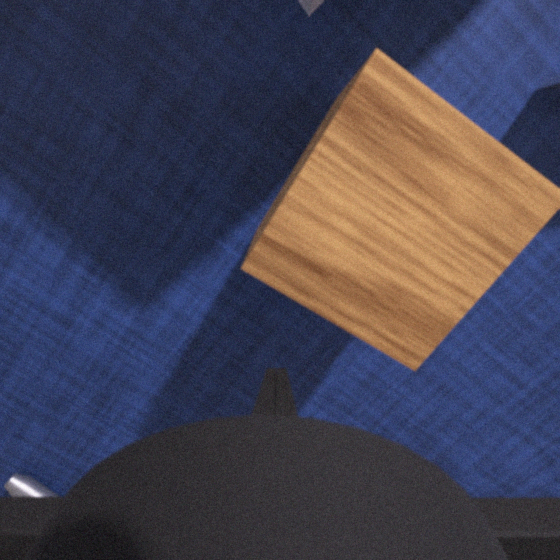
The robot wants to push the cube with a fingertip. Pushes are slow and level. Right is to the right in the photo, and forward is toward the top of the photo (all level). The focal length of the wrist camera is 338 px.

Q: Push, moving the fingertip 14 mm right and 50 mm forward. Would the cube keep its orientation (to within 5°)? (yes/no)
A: no

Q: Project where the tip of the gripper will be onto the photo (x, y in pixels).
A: [333, 201]

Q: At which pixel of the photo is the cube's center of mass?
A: [370, 216]

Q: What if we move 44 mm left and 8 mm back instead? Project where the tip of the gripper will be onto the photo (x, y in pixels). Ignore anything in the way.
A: [134, 393]

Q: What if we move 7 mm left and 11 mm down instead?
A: [257, 353]

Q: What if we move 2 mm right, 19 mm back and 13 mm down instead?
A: [283, 398]
